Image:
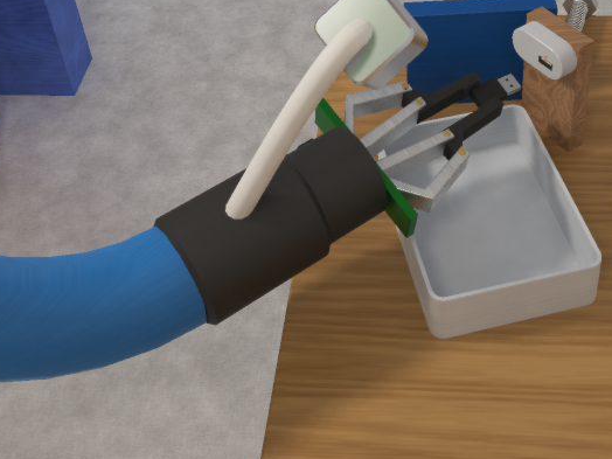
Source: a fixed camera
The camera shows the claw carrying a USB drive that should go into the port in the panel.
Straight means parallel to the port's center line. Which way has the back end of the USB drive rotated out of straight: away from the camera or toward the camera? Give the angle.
Away from the camera, 4°
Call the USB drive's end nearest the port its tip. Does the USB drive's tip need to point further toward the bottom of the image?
No
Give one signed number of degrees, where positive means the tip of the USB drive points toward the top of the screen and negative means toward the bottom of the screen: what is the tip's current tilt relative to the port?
-4
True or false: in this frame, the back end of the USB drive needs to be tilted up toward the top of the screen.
False
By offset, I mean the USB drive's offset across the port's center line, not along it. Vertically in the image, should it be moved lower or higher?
Higher
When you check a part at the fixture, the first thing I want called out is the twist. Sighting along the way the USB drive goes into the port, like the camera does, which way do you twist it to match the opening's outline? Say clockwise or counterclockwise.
counterclockwise
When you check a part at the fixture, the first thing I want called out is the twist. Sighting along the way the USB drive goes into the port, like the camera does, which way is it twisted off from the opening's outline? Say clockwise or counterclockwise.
clockwise
